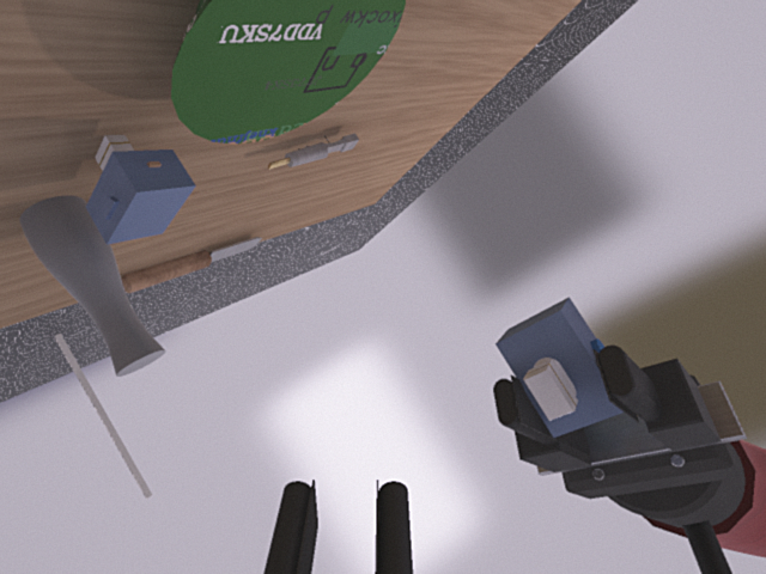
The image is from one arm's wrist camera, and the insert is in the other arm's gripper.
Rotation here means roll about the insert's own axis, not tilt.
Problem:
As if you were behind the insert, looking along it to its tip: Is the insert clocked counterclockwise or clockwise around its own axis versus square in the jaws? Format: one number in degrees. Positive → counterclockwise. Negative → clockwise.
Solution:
-7.2
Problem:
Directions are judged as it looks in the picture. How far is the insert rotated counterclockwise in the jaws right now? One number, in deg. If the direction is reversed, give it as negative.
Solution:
7.2
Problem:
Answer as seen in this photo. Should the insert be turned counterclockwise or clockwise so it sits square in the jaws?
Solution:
clockwise
